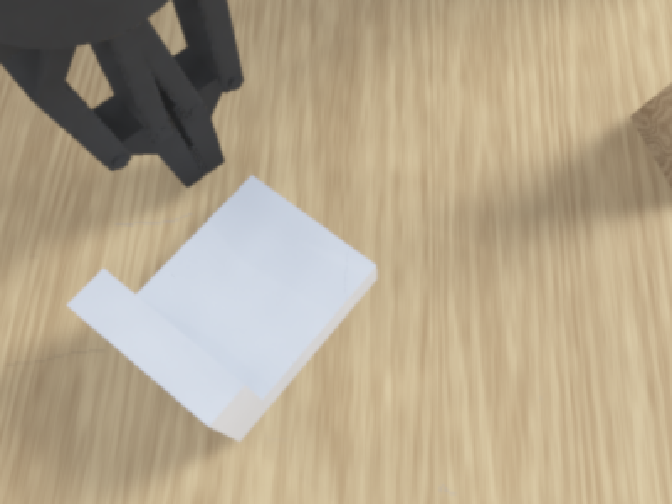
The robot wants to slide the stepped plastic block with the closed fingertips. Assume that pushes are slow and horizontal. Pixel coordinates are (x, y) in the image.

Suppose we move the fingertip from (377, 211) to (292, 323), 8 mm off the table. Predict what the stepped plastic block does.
It slides, and turns clockwise by about 25° (seen from above).
